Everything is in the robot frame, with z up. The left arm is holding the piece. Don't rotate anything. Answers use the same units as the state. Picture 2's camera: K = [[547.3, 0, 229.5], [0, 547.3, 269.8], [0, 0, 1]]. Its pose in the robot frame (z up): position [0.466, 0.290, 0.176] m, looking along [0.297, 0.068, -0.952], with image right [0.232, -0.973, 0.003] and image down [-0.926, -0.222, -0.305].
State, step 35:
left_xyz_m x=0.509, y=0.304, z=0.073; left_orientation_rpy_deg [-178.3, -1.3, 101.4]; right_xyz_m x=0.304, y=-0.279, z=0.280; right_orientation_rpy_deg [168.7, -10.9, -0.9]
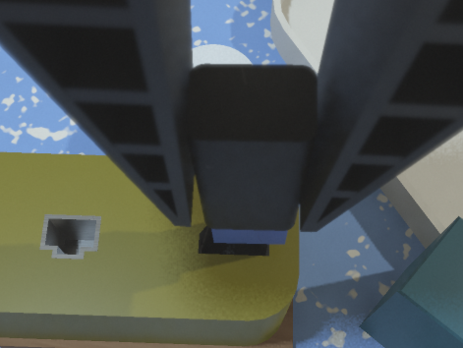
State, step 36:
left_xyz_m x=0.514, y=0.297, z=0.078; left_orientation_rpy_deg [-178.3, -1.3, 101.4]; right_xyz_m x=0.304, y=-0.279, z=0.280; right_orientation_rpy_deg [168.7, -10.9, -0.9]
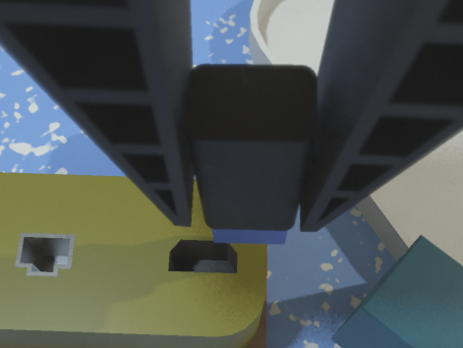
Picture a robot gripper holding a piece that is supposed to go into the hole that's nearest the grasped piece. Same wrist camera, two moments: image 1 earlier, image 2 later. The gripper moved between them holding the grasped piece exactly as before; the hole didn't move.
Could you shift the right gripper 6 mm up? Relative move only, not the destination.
x=0.000, y=0.000, z=0.006
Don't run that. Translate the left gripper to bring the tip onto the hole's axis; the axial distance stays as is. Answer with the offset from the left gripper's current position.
x=-0.007, y=0.011, z=0.000
